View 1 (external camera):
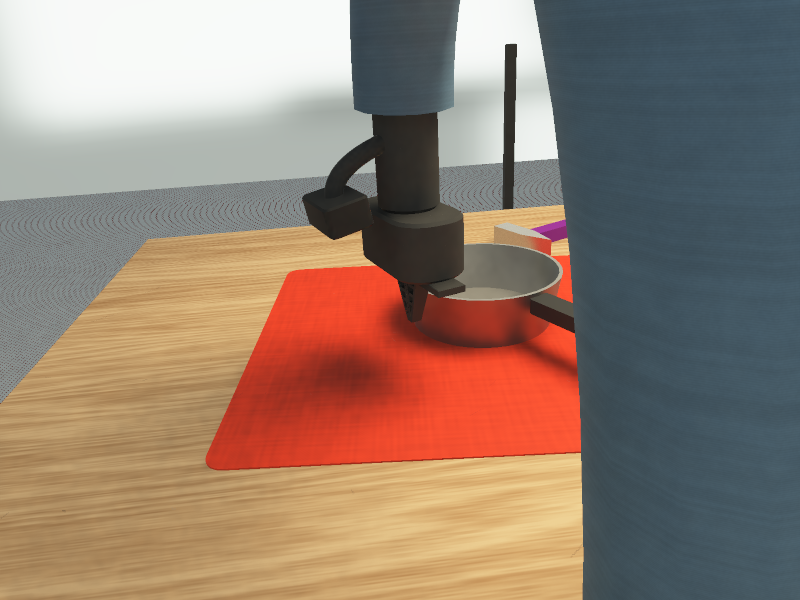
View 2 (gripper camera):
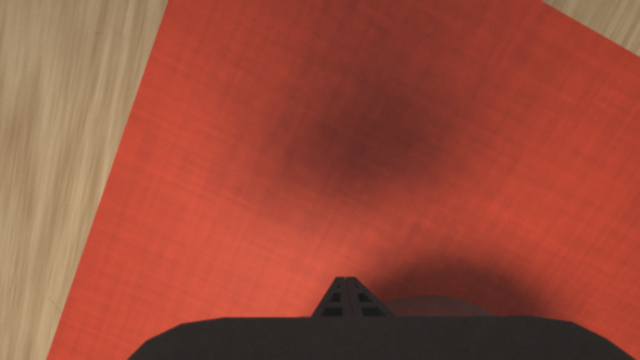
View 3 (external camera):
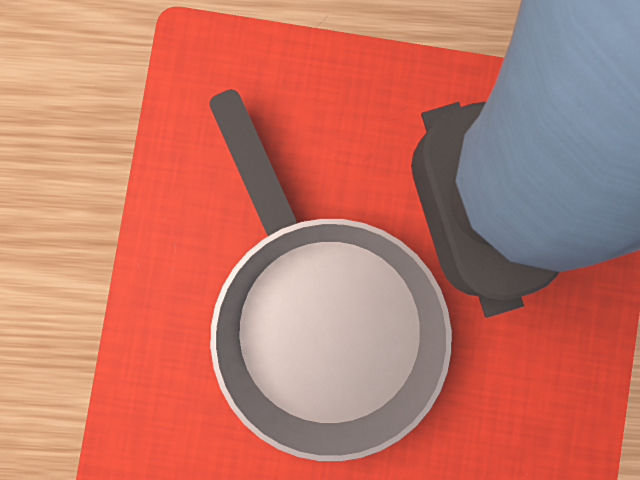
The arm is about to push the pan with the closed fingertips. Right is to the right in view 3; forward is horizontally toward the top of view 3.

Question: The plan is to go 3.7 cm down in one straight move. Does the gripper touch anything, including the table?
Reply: No
